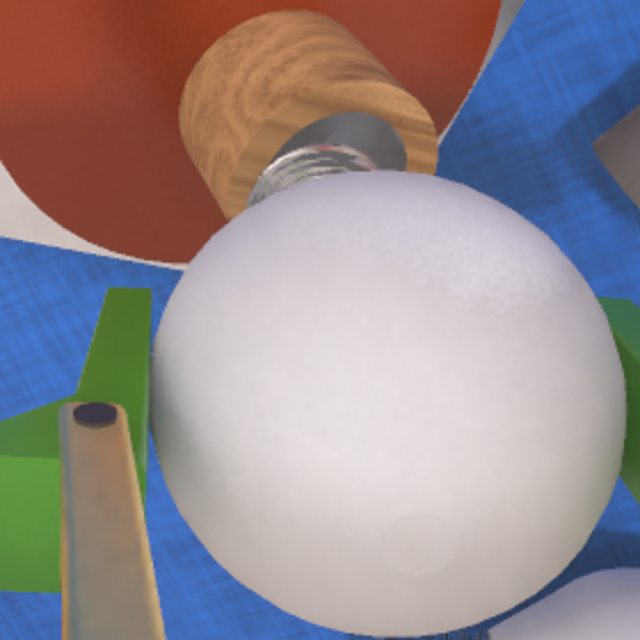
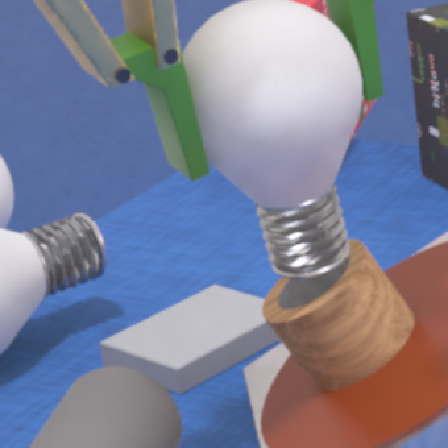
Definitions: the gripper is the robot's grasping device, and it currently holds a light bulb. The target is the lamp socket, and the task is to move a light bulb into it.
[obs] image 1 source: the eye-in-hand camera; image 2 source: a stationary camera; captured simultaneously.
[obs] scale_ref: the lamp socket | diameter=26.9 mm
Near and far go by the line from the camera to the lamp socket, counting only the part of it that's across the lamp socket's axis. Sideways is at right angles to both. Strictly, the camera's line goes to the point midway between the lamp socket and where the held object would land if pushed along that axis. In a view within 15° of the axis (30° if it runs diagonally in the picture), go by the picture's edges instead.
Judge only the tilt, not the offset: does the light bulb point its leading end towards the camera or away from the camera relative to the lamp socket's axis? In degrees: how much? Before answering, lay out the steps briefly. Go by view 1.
If it were straight, the light bulb would be seen about 42° from end-on
It's seen about 24° from end-on
Its rear end leans 42 - 24 = 18° towards the camera, so its leading end points away from the camera
Final answer: 18° away
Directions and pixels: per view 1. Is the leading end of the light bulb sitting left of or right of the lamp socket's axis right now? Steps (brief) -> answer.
Leading end at [319, 210], lamp socket at [334, 180]
Gap along the axis ≈ 4.2 mm
Pushed straight in, it lands at [310, 197]
Its miss has a component of 29.4 px left
Scale that way ≈ 5.85 px/mm
Offset = 29.4 / 5.85 = 5.0 mm
Final answer: Left
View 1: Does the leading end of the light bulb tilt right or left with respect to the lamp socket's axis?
Right
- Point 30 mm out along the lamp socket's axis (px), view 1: [413, 283]
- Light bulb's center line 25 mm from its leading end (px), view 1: [338, 275]
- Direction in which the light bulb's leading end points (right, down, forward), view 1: [0.08, -0.40, 0.91]
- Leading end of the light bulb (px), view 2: [311, 260]
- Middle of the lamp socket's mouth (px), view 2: [313, 280]
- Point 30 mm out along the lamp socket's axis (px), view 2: [260, 207]
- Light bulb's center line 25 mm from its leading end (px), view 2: [294, 190]
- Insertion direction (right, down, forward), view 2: [0.51, 0.78, 0.35]
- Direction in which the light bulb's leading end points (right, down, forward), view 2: [0.18, 0.90, 0.39]
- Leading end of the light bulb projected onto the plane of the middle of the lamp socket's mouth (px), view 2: [319, 270]
